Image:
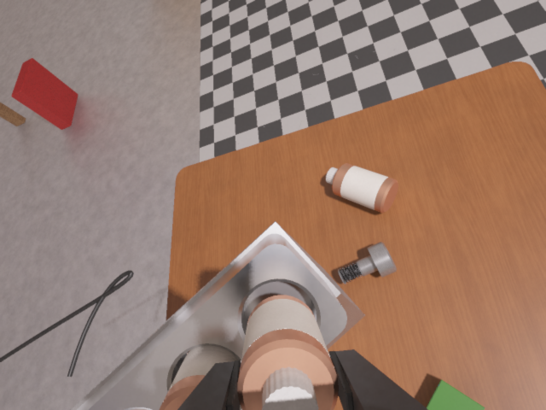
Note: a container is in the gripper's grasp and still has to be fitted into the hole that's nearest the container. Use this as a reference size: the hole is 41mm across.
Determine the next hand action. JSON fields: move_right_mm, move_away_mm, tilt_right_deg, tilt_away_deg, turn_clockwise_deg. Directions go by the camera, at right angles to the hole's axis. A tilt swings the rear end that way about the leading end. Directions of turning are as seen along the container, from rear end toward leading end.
{"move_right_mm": -1.0, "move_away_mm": -0.6, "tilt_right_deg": 0, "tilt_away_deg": 0, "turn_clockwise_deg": 0}
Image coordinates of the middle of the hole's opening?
x=279, y=320
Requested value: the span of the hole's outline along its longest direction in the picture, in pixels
76 px
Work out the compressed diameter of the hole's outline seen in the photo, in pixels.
75 px
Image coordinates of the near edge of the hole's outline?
x=275, y=282
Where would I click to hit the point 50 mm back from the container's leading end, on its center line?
x=287, y=380
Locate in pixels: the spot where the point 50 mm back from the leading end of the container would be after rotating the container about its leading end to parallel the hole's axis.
x=287, y=380
